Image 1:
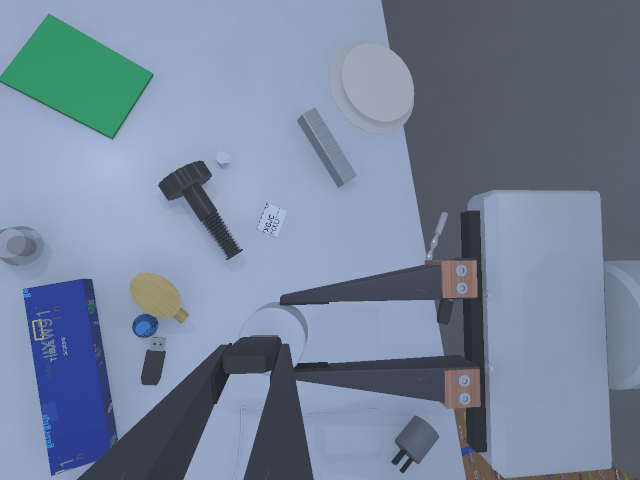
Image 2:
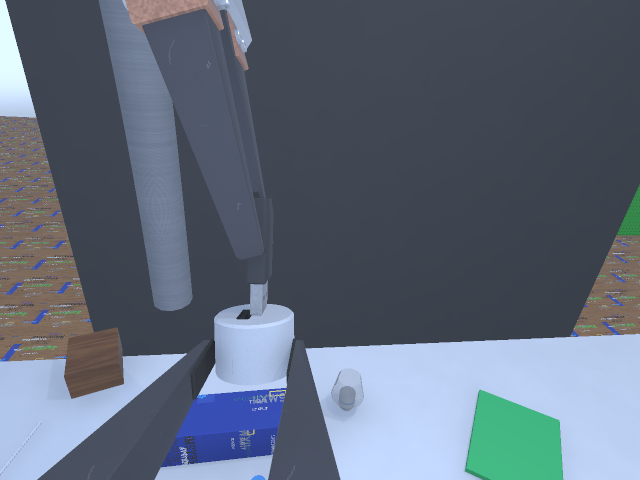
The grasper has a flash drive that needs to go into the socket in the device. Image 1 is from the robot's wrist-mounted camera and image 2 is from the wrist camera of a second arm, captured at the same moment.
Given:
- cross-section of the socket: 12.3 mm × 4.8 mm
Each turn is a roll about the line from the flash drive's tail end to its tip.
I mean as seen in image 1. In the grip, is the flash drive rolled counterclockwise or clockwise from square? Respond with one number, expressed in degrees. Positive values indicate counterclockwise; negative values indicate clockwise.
0
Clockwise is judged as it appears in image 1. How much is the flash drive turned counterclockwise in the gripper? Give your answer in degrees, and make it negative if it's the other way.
0
